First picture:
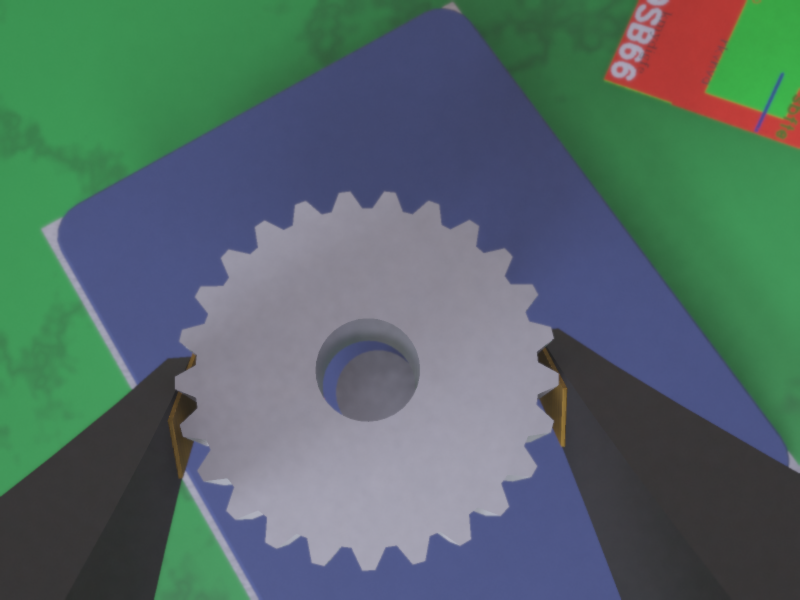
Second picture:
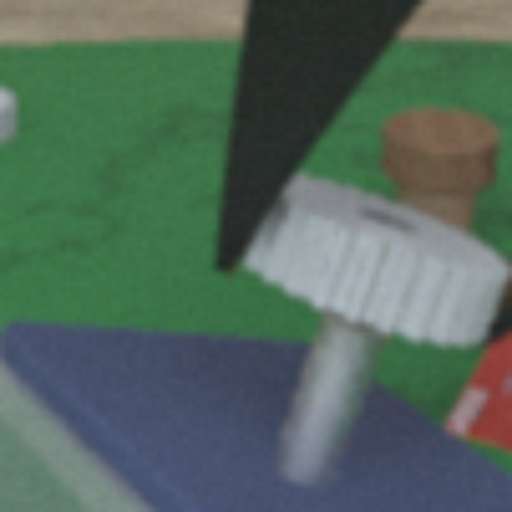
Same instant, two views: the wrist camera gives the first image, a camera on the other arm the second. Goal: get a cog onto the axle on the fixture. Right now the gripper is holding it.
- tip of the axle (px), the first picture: (378, 391)
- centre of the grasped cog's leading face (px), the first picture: (369, 385)
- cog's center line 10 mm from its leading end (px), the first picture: (368, 375)
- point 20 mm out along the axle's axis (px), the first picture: (378, 370)
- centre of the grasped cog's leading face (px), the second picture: (361, 290)
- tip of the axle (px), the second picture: (357, 322)
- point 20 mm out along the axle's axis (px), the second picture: (390, 230)
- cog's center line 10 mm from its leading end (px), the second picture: (378, 244)
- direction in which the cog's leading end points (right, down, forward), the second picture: [-0.34, 0.88, 0.35]
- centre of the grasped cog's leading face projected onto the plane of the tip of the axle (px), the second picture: (350, 320)
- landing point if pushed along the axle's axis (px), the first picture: (369, 392)

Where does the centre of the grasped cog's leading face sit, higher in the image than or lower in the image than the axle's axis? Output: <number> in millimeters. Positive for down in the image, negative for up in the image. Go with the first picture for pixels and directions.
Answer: 0.1

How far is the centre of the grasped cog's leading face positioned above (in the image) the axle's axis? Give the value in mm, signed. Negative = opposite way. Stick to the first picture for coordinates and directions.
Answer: -0.1

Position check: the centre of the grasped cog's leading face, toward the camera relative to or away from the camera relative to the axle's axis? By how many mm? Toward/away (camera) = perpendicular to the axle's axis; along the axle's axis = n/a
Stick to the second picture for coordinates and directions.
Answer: 0.4 mm toward
